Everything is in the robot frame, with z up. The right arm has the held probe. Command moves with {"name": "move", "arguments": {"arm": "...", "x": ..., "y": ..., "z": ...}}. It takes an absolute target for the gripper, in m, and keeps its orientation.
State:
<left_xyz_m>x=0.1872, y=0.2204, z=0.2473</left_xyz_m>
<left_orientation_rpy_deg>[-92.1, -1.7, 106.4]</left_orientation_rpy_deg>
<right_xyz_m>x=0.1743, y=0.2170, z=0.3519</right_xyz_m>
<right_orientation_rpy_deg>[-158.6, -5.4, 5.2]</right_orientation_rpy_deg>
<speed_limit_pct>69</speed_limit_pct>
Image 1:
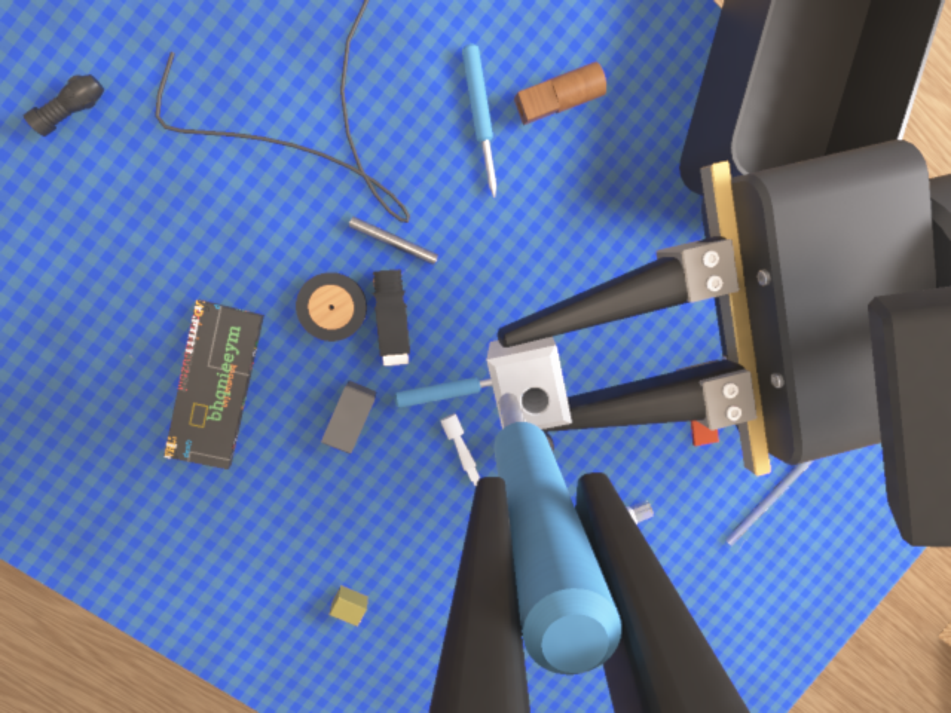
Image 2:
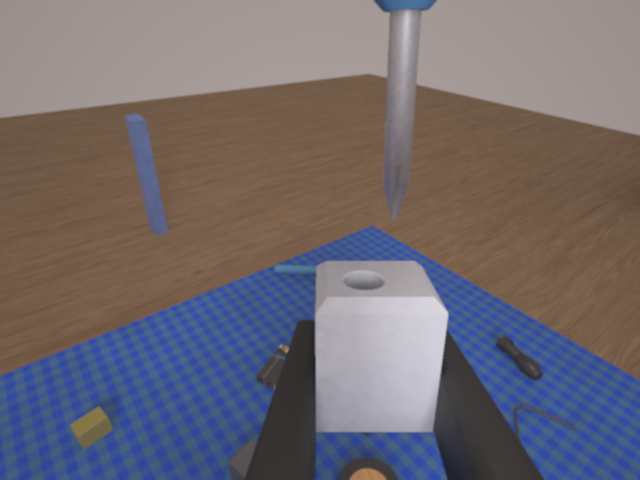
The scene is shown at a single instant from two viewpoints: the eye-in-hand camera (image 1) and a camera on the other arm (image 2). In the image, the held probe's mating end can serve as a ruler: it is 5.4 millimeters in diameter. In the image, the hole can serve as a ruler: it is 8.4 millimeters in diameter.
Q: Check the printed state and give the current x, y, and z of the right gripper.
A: x=0.1743, y=0.2170, z=0.3519
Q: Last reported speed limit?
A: 69%
